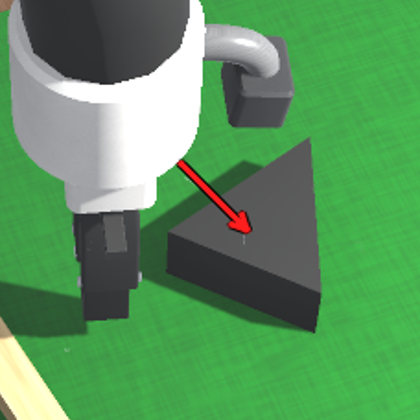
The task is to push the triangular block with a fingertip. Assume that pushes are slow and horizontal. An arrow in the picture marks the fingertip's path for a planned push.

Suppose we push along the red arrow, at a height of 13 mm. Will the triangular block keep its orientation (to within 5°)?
Yes.
